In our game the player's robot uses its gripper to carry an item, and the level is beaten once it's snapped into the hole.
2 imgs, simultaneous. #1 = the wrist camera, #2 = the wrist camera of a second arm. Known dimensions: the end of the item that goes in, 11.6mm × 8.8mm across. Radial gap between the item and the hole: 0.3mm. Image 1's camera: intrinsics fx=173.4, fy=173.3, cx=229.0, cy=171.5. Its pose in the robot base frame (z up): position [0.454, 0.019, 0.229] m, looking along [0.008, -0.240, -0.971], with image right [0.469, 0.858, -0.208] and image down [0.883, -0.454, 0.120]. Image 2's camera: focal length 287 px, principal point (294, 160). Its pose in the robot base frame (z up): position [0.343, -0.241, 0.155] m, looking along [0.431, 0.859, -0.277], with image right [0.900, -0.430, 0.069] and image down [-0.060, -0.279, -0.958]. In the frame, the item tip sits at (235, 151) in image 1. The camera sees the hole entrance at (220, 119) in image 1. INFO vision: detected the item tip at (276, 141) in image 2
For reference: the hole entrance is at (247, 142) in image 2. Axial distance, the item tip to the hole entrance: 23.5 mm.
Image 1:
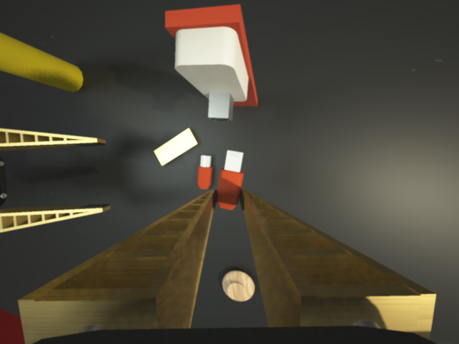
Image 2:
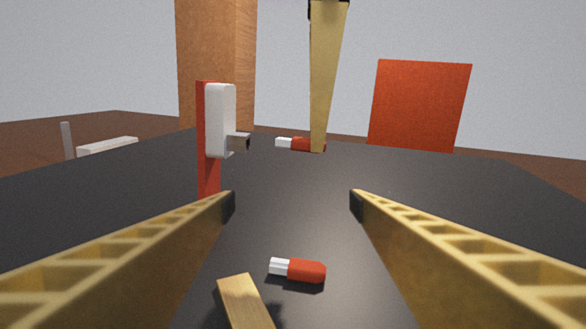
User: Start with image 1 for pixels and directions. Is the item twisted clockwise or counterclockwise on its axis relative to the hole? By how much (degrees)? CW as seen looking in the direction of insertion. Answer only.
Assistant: 4 degrees clockwise
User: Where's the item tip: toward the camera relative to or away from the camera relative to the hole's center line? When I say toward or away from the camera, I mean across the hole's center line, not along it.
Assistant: toward
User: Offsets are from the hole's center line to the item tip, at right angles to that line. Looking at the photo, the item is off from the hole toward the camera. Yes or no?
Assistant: Yes
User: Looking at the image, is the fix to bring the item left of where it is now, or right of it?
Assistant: The fix is to bring it left.
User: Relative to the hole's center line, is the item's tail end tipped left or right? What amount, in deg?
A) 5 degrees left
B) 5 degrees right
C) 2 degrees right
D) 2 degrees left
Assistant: A
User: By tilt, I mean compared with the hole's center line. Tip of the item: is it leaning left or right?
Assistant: Right.
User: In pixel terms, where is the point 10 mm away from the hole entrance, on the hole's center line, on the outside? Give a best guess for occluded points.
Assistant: (219, 132)
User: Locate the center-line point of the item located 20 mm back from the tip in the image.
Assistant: (231, 176)
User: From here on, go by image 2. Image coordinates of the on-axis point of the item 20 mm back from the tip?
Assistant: (297, 143)
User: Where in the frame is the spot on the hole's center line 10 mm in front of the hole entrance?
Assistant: (258, 143)
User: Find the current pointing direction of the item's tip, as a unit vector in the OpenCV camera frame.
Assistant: [-0.97, -0.13, 0.19]
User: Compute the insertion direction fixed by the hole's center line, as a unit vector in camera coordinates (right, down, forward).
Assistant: [-0.99, -0.10, 0.11]
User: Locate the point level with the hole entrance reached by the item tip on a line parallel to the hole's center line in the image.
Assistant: (252, 138)
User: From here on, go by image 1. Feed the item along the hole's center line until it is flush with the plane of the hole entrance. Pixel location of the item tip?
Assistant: (238, 119)
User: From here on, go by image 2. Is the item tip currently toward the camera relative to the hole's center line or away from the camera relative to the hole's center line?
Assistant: away
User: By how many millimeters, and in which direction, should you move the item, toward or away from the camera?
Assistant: 13.1 mm toward the camera
